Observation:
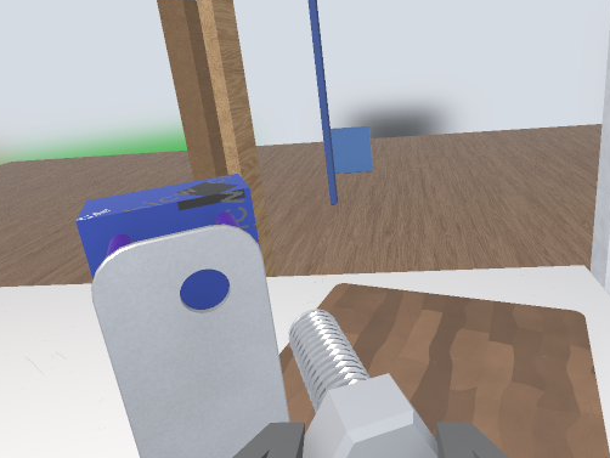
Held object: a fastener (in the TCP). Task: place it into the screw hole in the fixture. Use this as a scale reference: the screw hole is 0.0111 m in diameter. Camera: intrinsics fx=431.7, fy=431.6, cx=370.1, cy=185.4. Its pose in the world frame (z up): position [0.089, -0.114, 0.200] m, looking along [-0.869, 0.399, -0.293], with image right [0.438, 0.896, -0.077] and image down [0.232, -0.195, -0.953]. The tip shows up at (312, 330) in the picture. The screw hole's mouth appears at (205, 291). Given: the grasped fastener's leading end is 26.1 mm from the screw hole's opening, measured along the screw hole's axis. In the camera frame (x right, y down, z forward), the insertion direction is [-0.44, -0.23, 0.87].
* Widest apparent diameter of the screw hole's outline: 52 px
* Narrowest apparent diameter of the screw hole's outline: 42 px
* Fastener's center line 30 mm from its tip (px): (369, 448)
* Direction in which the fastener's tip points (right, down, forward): [-0.38, -0.23, 0.90]
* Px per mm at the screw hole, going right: 4.7
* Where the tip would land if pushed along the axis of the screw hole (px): (278, 276)
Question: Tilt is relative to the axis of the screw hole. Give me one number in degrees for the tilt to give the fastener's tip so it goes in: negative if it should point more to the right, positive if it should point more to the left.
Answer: +3.3°
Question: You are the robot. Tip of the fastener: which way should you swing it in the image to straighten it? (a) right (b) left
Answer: b
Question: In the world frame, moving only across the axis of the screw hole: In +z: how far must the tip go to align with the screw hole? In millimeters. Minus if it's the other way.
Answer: 1.4
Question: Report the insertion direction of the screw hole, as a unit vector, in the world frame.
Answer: [-1.00, 0.00, 0.00]
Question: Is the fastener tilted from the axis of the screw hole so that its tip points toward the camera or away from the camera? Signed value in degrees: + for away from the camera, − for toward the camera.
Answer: 1.4
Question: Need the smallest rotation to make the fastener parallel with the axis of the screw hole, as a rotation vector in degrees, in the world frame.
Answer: [0, 1, 3]
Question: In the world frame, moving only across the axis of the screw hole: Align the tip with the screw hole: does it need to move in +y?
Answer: No
